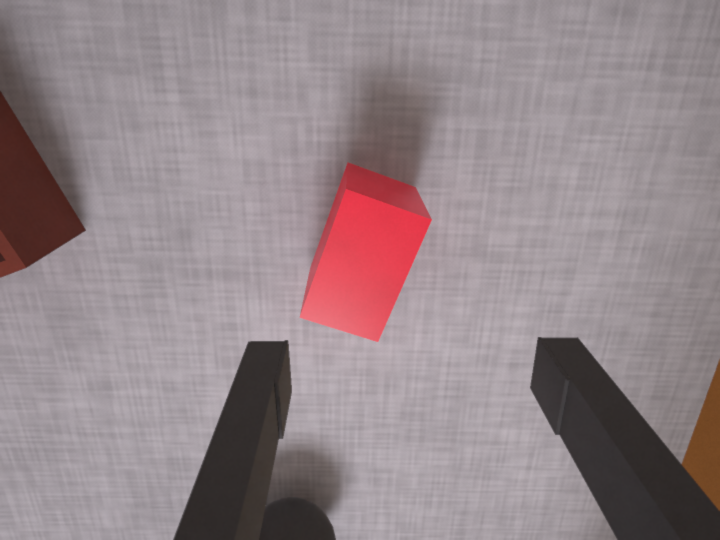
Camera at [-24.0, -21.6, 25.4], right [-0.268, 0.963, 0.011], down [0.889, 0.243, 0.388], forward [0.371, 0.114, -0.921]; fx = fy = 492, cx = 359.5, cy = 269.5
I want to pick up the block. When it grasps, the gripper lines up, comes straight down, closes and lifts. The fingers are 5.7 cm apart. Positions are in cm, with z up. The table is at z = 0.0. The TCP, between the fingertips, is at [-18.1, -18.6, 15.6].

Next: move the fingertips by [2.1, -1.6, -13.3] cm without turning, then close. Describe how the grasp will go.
A finger hits the block on the way in.

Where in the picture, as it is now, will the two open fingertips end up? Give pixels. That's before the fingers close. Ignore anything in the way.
[281, 240] and [396, 238]

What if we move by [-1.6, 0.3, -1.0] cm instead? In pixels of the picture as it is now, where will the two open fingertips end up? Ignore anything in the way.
[320, 289] and [556, 287]

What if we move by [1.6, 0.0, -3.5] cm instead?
[292, 343] and [475, 341]

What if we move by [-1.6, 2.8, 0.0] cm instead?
[425, 335] and [673, 332]

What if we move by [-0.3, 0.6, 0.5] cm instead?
[315, 371] and [569, 368]

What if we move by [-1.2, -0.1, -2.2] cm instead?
[308, 281] and [521, 279]

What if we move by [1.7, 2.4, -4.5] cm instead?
[365, 346] and [534, 344]

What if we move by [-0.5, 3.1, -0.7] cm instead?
[419, 360] and [646, 358]
